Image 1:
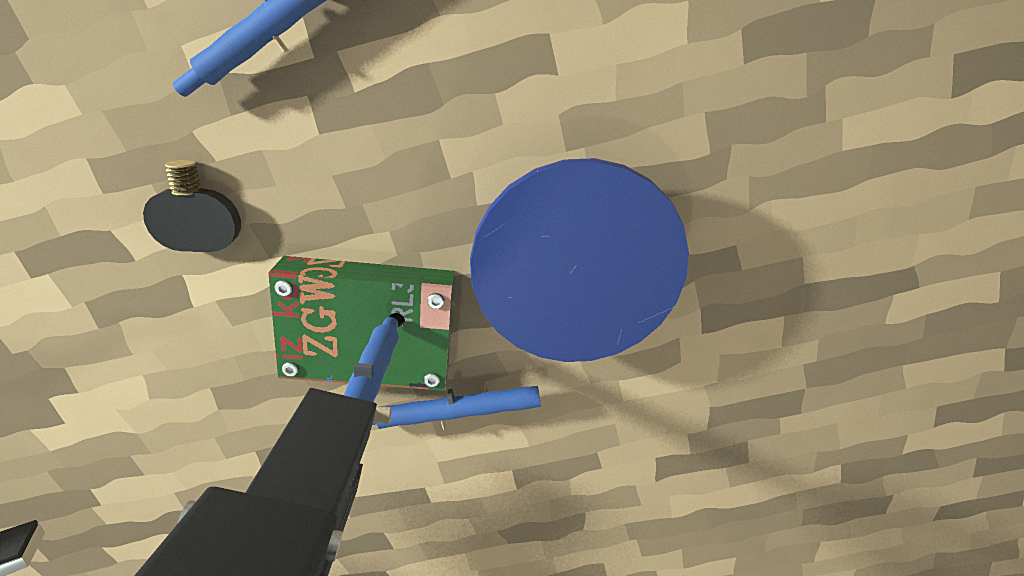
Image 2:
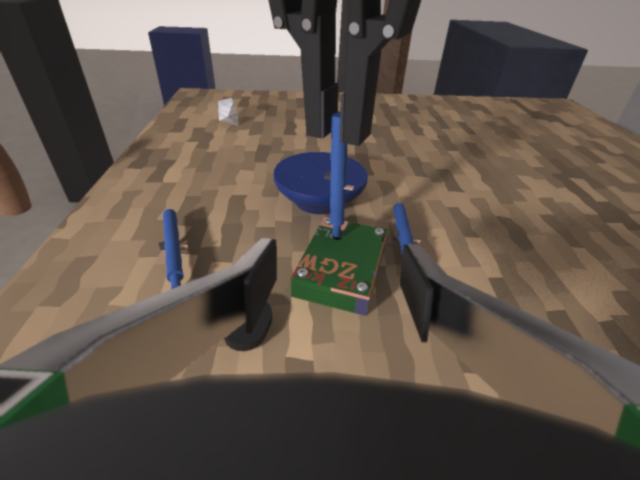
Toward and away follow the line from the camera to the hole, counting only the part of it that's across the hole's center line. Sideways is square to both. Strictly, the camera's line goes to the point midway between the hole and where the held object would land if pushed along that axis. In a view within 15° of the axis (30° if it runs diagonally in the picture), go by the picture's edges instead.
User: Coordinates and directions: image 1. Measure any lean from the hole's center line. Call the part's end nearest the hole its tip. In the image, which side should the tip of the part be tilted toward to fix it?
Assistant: Left

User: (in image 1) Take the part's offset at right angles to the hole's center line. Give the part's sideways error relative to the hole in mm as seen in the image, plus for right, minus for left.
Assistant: -2 mm

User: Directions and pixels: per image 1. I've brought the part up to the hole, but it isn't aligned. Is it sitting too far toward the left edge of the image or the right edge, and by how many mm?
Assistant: The left edge, 2 mm

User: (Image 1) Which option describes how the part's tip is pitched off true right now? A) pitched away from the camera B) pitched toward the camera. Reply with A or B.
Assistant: A

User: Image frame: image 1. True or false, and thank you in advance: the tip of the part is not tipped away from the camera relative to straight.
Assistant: False

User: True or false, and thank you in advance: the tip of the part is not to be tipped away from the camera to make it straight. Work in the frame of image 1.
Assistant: True
